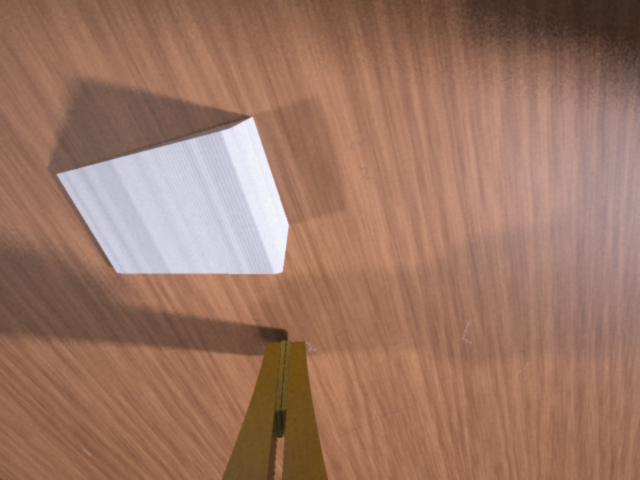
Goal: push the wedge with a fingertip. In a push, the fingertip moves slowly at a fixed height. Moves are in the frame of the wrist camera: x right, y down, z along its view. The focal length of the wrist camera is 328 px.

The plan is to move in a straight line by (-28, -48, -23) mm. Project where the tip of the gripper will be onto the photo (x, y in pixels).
(193, 227)

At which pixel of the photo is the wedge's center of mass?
(195, 203)

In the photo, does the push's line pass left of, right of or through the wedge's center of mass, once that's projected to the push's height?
Left of it

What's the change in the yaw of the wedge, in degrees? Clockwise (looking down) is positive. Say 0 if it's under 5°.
14
